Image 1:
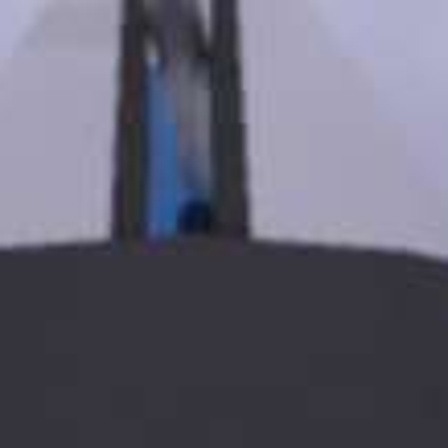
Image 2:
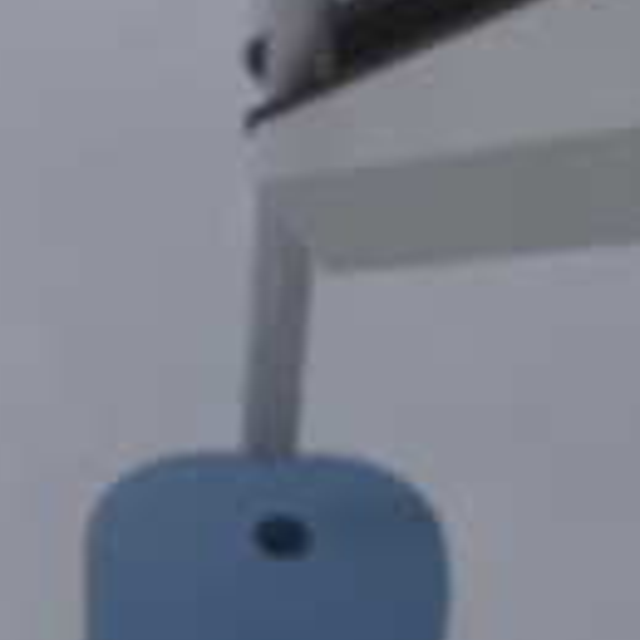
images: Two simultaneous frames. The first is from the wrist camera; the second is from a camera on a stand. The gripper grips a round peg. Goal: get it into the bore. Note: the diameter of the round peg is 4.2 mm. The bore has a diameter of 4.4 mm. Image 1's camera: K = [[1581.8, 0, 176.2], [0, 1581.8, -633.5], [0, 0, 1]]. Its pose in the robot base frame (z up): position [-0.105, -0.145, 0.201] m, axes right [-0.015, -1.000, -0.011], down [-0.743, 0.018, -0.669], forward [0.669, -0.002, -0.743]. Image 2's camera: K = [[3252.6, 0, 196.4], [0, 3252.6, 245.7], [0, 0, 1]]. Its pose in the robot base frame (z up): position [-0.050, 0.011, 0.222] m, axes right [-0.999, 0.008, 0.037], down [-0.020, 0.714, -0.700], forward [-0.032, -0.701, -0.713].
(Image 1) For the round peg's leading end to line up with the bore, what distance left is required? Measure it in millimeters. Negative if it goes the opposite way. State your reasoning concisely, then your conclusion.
Tip at (202, 174), bore at (198, 223)
Gap along the axis ≈ 10.4 mm
Pushed straight in, it lands at (202, 205)
Its miss has a component of 3.7 px right
Scale that way ≈ 10.27 px/mm
Offset = 3.7 / 10.27 = 0.4 mm
So: +0.4
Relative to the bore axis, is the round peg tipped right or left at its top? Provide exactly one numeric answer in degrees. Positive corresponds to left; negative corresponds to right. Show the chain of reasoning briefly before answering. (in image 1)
Tip at (202, 174)
30 mm back along its center line: (183, 61)
If it were straight, that would be at (202, 64)
The difference has a component of 19.3 px left
At about 12.7 px/mm, that's 19.3 / 12.7 = 1.5 mm
Its top leans asin(1.5 / 30) = 3° that way, so its tip points right
So: +3
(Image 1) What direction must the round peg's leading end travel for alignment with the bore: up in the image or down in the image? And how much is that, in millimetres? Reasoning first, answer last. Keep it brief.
Tip at (202, 174), bore at (198, 223)
Gap along the axis ≈ 10.4 mm
Pushed straight in, it lands at (202, 205)
Its miss has a component of 17.7 px up in the image
Scale that way ≈ 11.32 px/mm
Offset = 17.7 / 11.32 = 1.6 mm
So: down, 1.6 mm
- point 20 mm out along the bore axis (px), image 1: (198, 162)
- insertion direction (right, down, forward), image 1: [0.01, 0.67, 0.74]
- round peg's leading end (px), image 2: (269, 442)
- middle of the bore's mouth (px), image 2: (282, 537)
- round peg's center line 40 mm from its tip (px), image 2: (298, 57)
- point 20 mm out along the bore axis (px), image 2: (298, 358)
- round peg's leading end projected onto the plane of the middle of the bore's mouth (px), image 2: (262, 532)
